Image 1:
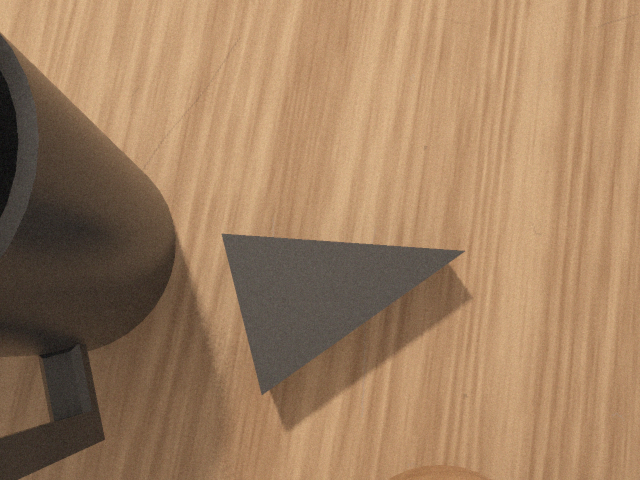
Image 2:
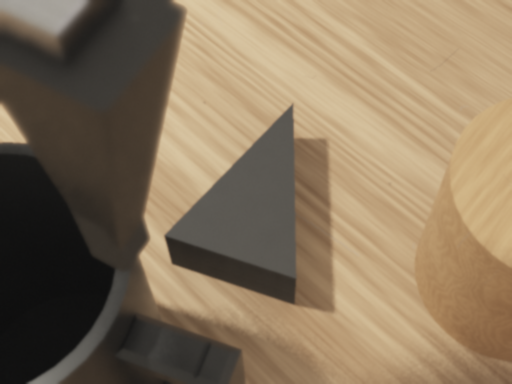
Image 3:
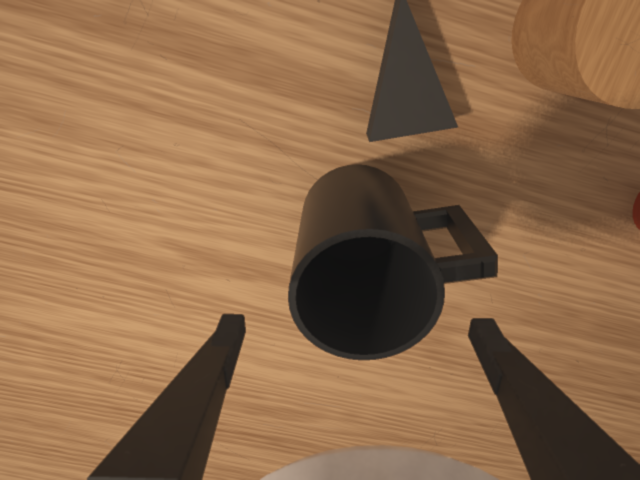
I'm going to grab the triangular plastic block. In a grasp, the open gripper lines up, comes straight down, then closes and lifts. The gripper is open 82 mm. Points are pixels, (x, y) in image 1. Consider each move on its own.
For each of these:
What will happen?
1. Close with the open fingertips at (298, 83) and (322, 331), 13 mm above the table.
A finger hits the triangular plastic block on the way in.
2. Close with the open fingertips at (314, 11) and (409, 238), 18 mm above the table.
A finger hits the triangular plastic block on the way in.
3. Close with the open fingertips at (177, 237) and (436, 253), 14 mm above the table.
A finger hits the mug on the way in.
